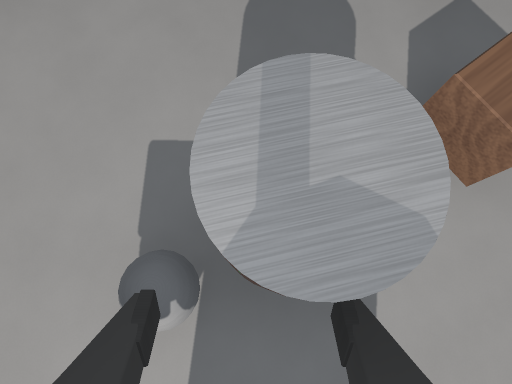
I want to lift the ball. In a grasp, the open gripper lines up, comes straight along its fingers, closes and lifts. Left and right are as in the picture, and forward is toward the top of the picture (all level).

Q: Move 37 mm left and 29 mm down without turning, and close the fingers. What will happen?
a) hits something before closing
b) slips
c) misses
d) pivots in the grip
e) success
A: e
